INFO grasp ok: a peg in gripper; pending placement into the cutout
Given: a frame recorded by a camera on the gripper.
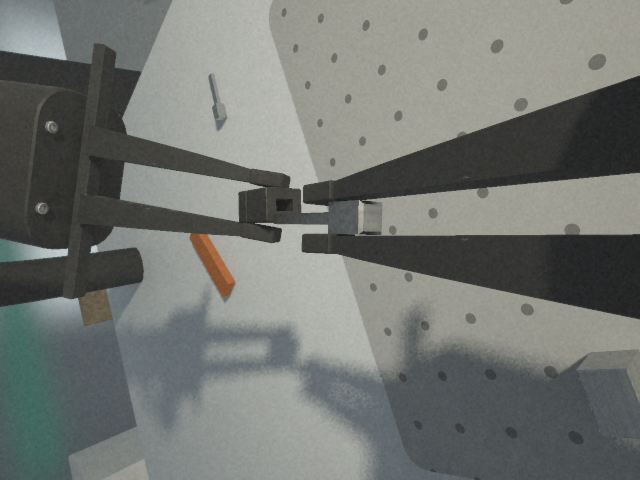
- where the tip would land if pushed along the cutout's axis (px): [278, 219]
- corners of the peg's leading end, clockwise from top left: [273, 214], [288, 215], [288, 224], [273, 224]
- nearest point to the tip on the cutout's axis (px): [287, 204]
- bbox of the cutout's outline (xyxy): [276, 198, 293, 211]
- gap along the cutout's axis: 2 mm
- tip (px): [281, 219]
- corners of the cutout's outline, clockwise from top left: [276, 198], [292, 199], [293, 211], [276, 210]
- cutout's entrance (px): [284, 204]
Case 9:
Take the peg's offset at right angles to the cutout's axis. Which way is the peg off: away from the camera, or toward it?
toward
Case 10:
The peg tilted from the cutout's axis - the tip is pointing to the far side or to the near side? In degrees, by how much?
0°
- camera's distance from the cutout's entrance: 15.4 cm
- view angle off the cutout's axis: 34°
